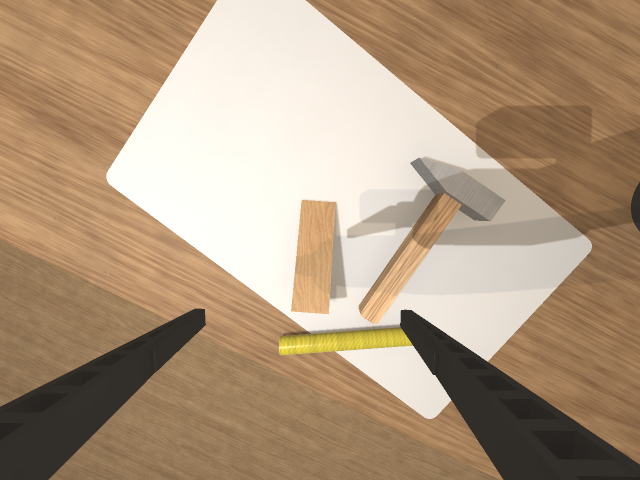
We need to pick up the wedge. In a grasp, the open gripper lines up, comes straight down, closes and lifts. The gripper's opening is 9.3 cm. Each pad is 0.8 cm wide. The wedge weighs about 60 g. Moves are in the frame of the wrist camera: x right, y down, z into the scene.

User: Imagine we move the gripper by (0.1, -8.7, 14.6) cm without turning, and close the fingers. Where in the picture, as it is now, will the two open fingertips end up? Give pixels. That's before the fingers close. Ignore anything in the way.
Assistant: (271, 195) and (355, 195)

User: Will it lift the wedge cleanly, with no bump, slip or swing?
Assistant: No.

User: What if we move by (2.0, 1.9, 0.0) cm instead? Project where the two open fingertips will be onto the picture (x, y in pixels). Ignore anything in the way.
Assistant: (247, 357) and (441, 359)

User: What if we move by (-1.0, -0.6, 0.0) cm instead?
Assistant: (185, 303) and (379, 304)

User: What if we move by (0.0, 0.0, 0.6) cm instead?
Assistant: (211, 312) and (396, 314)

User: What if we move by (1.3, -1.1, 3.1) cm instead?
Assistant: (252, 282) and (404, 282)

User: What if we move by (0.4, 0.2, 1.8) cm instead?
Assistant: (229, 309) and (396, 311)

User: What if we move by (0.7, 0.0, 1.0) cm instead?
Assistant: (229, 309) and (406, 310)

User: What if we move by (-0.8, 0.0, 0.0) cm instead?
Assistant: (188, 316) and (382, 318)

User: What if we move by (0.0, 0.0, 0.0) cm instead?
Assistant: (205, 317) and (400, 318)
